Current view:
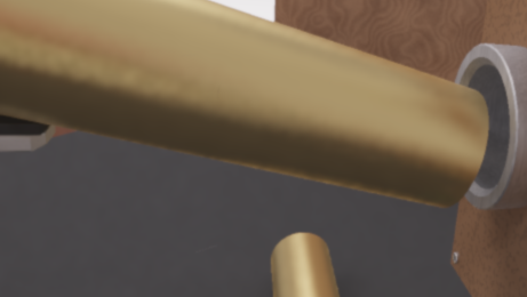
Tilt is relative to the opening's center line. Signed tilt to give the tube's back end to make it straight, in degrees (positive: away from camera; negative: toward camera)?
+5°
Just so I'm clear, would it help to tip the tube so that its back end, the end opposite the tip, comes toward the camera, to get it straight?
No
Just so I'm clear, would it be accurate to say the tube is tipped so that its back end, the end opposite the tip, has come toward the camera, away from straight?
Yes
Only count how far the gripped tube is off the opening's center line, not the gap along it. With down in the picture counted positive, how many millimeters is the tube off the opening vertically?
5.8 mm
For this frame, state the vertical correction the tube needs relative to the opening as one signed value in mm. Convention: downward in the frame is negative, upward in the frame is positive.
+5.8 mm
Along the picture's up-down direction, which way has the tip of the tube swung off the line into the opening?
Downward
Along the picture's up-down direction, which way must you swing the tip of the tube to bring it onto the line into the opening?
Upward
